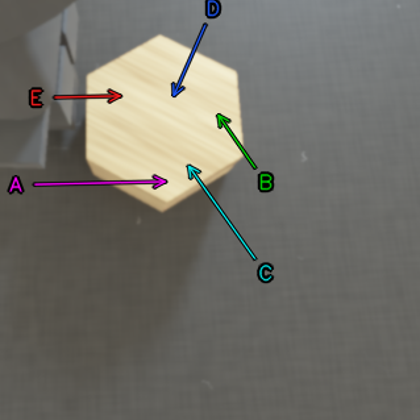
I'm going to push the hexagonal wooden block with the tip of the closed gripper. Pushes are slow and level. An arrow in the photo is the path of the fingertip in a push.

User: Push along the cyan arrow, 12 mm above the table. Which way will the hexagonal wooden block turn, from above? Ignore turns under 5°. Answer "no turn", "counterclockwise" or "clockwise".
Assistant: no turn
